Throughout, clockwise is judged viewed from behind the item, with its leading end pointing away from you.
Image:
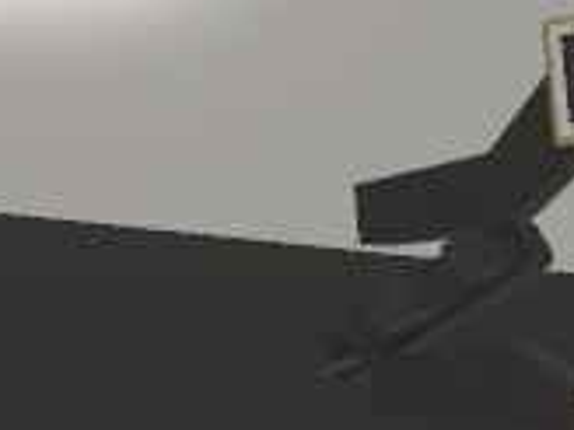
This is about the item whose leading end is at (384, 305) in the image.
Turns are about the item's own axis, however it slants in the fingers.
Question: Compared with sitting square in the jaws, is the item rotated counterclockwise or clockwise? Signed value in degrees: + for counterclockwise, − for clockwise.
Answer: -25
